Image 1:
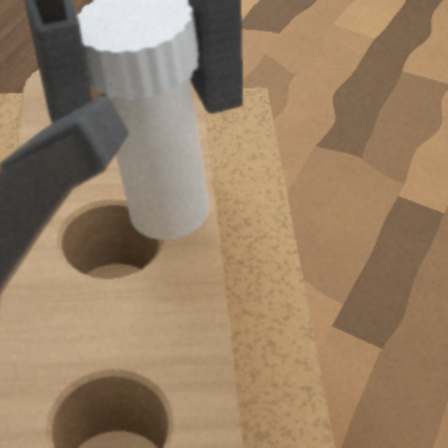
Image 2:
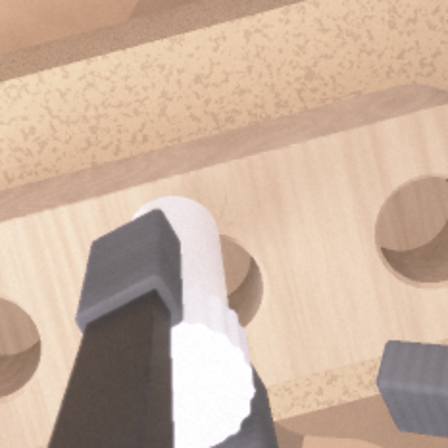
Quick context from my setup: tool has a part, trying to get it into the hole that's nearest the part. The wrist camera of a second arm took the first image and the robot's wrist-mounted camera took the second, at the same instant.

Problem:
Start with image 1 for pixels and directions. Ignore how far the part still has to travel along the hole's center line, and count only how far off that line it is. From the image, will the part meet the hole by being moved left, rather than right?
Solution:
Yes
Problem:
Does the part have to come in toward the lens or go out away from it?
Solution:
in
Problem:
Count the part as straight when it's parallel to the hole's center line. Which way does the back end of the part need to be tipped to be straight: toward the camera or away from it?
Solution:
The back end needs to be tipped toward the camera.
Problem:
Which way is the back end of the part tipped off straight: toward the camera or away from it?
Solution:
The back end is tipped away from the camera.
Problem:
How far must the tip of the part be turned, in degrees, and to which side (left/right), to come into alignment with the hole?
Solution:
8 degrees, left
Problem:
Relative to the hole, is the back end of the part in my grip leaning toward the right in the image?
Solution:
No
